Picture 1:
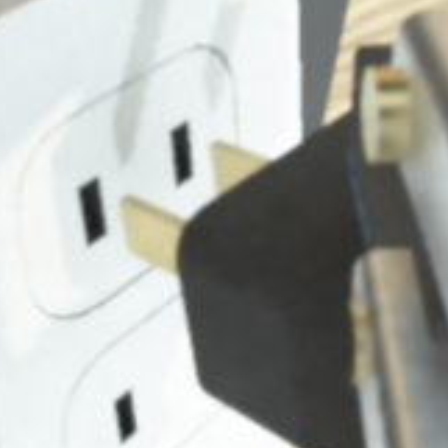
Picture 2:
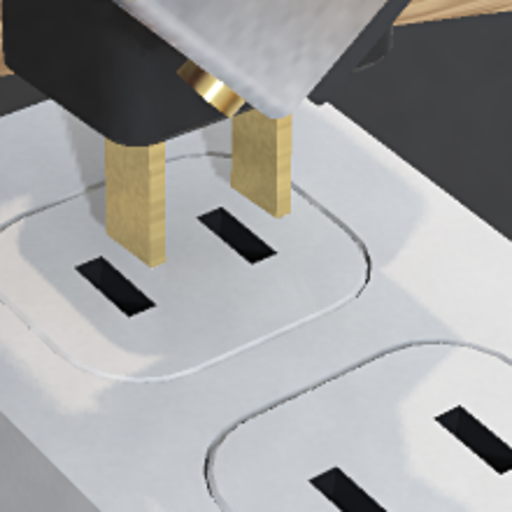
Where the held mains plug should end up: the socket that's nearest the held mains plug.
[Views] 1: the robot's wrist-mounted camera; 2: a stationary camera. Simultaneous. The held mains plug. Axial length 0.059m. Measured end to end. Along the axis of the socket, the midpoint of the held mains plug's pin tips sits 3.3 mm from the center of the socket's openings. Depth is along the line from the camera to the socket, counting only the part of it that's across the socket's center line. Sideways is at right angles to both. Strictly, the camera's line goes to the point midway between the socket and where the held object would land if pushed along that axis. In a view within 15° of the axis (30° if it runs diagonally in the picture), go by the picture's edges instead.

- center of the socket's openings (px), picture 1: [139, 182]
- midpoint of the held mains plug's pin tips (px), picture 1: [171, 193]
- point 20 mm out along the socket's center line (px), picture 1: [285, 265]
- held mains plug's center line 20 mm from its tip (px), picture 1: [322, 258]
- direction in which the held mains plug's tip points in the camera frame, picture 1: [-0.69, -0.23, 0.68]
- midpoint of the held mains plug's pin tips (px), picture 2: [199, 227]
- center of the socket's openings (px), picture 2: [176, 260]
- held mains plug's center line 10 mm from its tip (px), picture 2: [198, 121]
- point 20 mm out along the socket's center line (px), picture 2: [194, 60]
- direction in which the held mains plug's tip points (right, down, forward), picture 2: [0.00, 0.91, 0.42]
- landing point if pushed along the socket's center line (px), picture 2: [196, 259]
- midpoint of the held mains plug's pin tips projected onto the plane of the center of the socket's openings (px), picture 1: [149, 181]

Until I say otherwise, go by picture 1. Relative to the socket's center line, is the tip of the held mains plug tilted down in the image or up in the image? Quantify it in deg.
down, 4.6°

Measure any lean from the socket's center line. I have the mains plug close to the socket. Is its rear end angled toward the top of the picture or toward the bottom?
Top

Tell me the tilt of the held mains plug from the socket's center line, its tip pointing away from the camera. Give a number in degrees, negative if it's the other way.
5.4

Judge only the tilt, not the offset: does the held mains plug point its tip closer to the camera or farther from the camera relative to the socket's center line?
farther

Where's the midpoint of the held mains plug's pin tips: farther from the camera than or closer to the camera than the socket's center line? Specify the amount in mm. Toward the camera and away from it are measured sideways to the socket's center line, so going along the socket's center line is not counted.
farther, 1.5 mm

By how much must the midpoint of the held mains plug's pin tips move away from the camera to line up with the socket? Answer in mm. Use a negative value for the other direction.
-1.5
